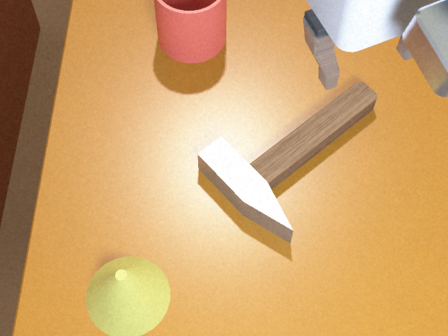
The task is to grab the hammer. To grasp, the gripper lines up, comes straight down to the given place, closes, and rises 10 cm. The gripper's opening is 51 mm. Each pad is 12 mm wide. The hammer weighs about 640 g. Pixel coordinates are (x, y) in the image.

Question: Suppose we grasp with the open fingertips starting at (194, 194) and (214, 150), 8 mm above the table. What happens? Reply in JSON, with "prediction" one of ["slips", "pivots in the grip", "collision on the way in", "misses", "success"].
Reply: {"prediction": "collision on the way in"}
